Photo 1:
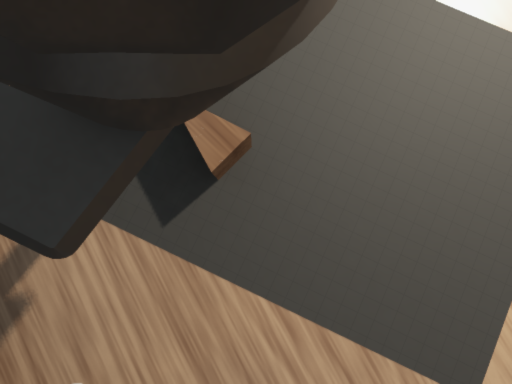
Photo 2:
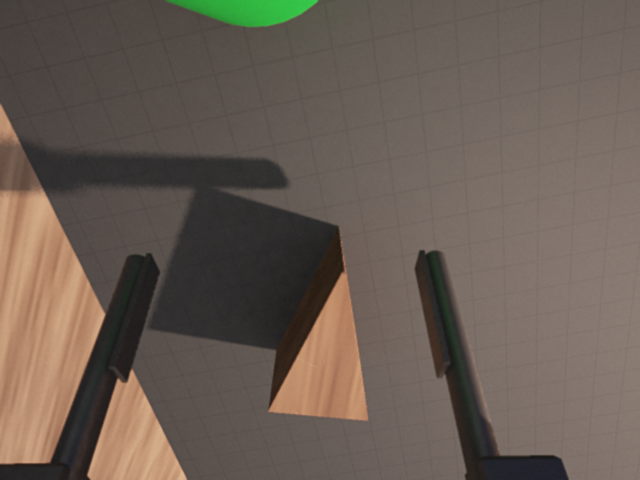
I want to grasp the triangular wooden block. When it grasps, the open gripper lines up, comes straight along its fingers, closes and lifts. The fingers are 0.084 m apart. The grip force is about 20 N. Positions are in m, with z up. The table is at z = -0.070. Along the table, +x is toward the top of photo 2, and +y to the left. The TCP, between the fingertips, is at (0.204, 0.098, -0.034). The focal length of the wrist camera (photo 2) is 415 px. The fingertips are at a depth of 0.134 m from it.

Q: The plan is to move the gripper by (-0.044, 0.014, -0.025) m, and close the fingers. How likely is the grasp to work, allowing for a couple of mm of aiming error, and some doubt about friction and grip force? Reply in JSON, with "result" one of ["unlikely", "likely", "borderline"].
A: {"result": "borderline"}

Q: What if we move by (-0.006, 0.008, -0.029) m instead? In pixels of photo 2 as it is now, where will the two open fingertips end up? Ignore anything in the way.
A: (162, 242) and (377, 239)

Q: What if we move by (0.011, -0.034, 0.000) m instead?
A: (259, 231) and (527, 227)

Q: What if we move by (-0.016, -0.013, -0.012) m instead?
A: (210, 286) and (440, 283)
